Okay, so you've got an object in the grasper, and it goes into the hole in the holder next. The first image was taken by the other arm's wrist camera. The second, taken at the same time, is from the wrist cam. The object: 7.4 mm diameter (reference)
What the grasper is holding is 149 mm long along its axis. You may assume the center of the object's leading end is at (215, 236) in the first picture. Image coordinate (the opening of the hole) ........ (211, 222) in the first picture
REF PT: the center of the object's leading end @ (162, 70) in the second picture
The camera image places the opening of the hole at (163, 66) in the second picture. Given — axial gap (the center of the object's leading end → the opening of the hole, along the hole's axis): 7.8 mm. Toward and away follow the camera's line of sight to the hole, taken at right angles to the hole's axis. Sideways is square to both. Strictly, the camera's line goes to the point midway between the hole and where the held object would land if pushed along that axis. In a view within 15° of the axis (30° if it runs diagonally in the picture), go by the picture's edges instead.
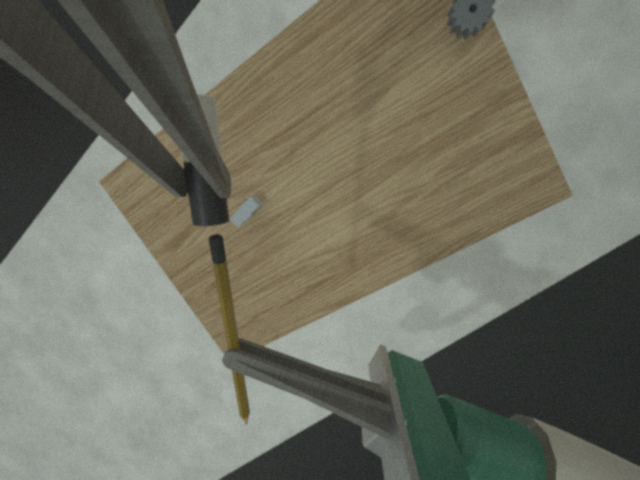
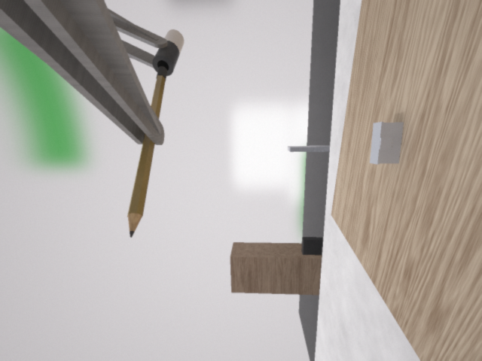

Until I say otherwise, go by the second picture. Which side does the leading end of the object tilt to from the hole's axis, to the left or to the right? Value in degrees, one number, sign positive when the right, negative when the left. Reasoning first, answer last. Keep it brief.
Leading end at (162, 70)
50 mm back along its center line: (156, 105)
If it were straight, that would be at (147, 104)
The difference has a component of 8.2 px to the right
At about 1.59 px/mm, that's 8.2 / 1.59 = 5.2 mm
Its back end leans asin(5.2 / 50) = 6° that way, so its leading end points to the left
Answer: -6
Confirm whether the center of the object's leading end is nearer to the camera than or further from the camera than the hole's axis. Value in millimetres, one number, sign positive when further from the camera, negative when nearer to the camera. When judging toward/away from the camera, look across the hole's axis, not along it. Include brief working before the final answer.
The second picture: leading end at (162, 70), hole at (163, 66)
The first picture: leading end at (215, 236), hole at (211, 222)
Let g be the gap along the axis, d the offset away from the second picture's camera, and s the offset to the right in the second picture
s ≈ 1.0 mm
In the second picture it looks 2.9 mm out along the axis: 0.5 g + 0.86 d = 2.9
In the first picture it looks 7.4 mm out along the axis: 0.98 g + 0.03 d - 0.2 s = 7.4
Solving: g = 7.8 mm, d = -1.2 mm
Answer: -1.2
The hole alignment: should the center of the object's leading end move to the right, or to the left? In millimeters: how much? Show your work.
Leading end at (162, 70), hole at (163, 66)
Gap along the axis ≈ 7.8 mm
Pushed straight in, it lands at (164, 65)
Its miss has a component of 1.3 px to the right
Scale that way ≈ 1.32 px/mm
Offset = 1.3 / 1.32 = 1.0 mm
Answer: left, 1.0 mm
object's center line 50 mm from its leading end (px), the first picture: (228, 313)
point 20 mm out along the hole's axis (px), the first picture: (216, 258)
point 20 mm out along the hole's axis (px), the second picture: (157, 77)
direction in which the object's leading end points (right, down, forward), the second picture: [-0.12, -0.81, 0.58]
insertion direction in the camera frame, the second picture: [0.00, -0.80, 0.60]
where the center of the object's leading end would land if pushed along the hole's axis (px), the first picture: (213, 221)
